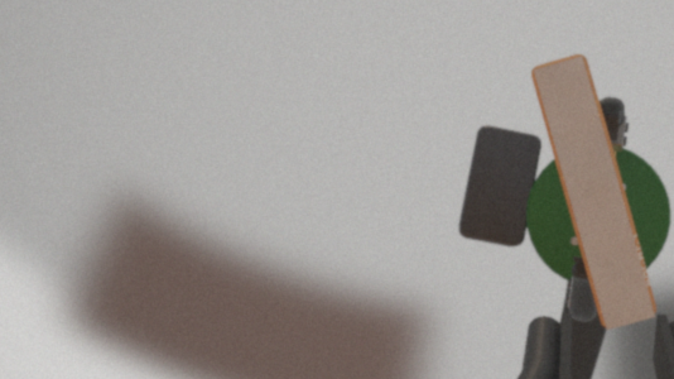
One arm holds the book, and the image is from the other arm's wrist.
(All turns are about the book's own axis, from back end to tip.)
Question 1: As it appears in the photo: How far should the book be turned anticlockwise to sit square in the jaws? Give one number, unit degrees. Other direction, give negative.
-23.9
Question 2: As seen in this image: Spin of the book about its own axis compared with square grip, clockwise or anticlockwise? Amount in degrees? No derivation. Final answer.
anticlockwise, 23.9°
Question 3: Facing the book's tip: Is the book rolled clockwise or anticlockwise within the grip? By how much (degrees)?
anticlockwise, 23.9°
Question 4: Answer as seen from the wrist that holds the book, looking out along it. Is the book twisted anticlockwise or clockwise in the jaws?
clockwise
